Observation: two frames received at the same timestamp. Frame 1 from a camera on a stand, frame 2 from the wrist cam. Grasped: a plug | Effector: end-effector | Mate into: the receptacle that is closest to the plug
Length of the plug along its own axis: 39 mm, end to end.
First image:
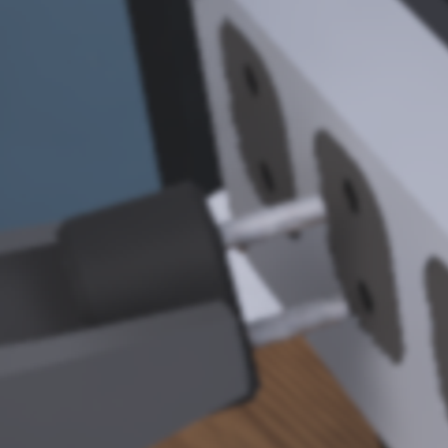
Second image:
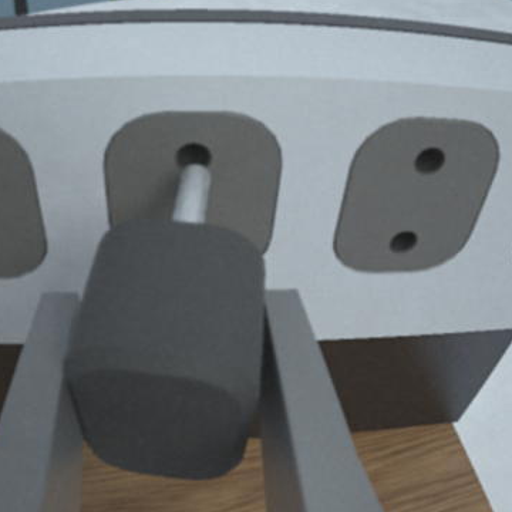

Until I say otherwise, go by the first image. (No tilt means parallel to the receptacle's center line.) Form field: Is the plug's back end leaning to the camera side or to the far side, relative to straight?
The back end leans 9° to the far side.

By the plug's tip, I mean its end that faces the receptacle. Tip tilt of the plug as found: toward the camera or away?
As found, the tip is tilted 9° toward the camera.

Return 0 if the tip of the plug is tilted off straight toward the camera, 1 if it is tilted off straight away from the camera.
0

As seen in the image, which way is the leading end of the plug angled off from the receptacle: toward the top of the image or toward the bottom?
bottom

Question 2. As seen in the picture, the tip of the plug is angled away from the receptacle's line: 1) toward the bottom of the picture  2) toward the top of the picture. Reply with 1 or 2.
1

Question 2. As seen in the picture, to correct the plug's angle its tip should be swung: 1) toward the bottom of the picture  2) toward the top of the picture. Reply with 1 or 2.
2
